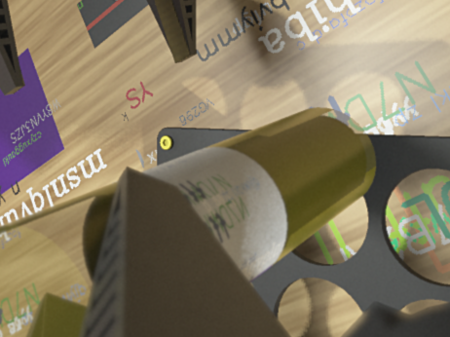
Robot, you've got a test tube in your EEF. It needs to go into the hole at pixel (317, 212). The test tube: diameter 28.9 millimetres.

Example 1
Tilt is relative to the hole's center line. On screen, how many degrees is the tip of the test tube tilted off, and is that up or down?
9.3°, up
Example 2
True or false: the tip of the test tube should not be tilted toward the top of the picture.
True
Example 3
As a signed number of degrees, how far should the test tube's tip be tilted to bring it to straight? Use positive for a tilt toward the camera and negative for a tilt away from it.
+2.8°
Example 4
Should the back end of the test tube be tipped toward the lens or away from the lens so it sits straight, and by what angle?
Away from the lens, 2.8°
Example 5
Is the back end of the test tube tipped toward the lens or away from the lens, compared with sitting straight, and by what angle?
Toward the lens, 2.8°
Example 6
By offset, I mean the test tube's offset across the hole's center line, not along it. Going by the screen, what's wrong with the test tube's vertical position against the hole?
It's high
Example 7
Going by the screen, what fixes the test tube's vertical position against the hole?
Bring it lower
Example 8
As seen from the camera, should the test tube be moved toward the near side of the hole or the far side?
far
